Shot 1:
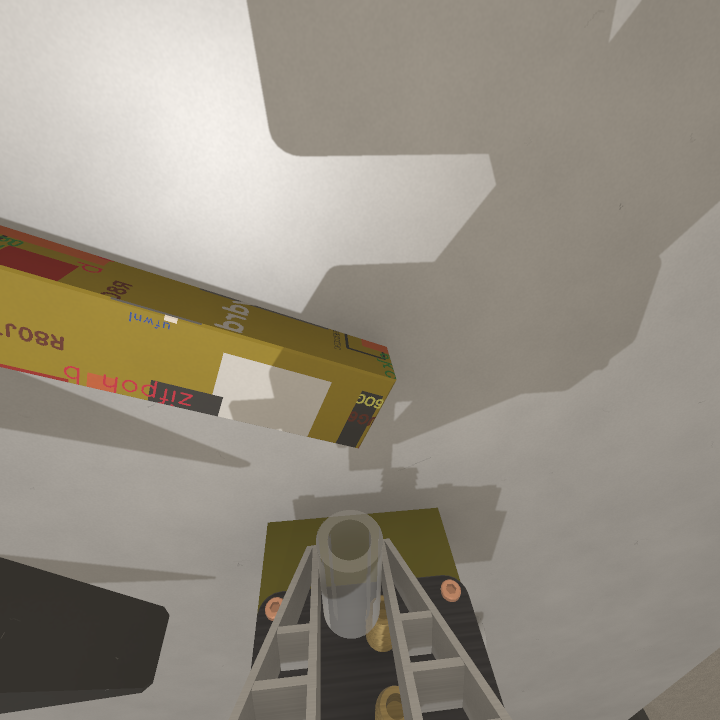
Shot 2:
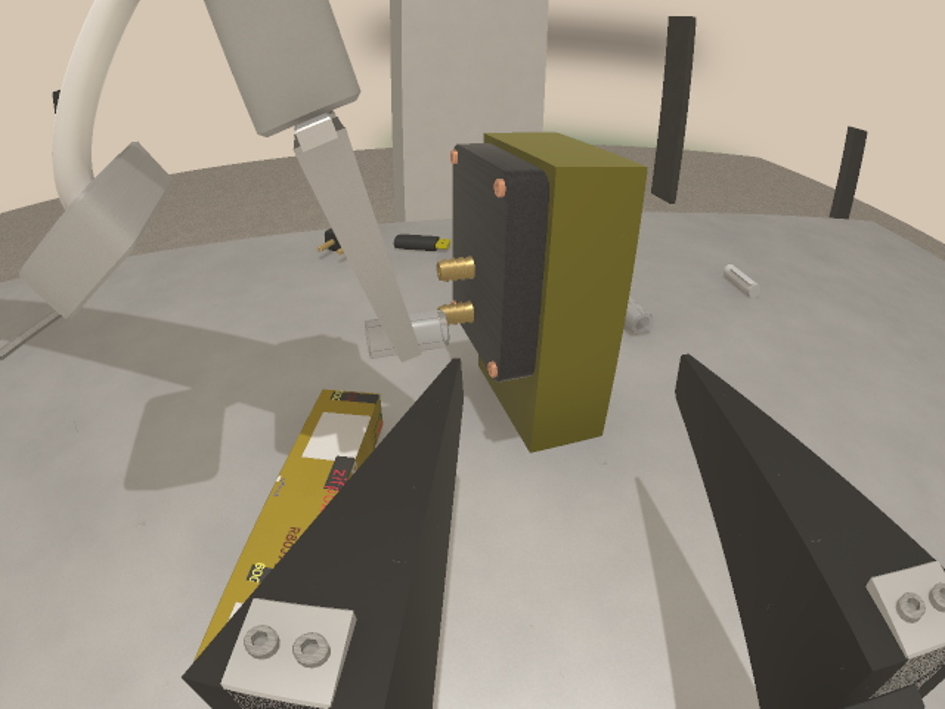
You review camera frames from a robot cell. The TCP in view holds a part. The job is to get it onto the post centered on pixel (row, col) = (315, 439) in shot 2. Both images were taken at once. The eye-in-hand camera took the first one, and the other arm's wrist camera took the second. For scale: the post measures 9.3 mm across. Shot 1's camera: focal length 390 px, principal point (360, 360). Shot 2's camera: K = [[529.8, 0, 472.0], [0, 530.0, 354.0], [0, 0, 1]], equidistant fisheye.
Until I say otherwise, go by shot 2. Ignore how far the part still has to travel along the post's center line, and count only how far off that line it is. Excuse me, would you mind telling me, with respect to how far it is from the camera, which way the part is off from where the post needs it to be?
Too near the camera

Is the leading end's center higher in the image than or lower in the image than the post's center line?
Lower
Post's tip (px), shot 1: (383, 609)
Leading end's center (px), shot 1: (351, 607)
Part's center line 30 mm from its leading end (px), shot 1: (349, 540)
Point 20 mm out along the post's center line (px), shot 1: (385, 568)
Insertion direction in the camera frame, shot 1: [0.00, 0.84, 0.54]
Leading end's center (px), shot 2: (444, 328)
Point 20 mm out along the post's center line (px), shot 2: (391, 322)
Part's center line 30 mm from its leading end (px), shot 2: (369, 339)
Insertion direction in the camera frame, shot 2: [0.95, -0.15, 0.27]
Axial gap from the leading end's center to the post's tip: 0.1 mm
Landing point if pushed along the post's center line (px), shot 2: (444, 328)
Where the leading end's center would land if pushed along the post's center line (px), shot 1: (351, 607)
